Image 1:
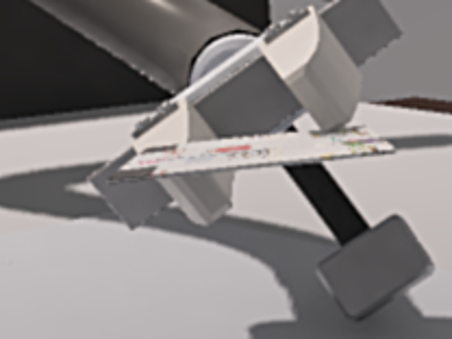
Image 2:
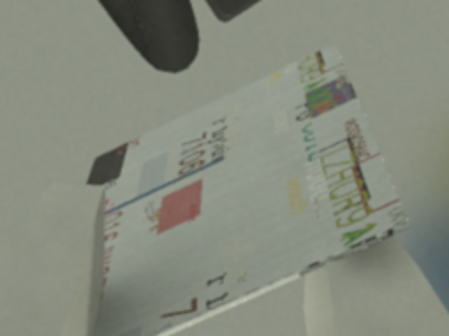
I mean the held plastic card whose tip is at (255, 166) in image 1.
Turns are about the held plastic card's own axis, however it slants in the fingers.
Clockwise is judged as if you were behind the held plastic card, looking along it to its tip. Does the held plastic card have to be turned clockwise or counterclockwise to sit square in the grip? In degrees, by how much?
29.7° clockwise
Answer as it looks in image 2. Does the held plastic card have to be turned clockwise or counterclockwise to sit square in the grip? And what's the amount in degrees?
29.7° clockwise
